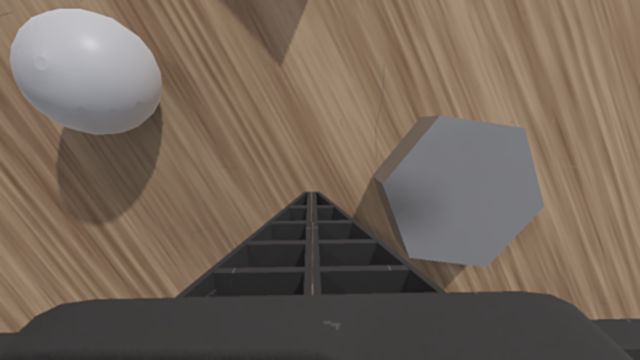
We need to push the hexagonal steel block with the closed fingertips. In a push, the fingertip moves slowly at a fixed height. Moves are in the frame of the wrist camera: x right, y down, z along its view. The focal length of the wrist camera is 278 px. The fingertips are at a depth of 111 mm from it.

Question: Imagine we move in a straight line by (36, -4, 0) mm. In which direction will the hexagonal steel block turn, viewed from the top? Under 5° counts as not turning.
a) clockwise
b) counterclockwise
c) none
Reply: c
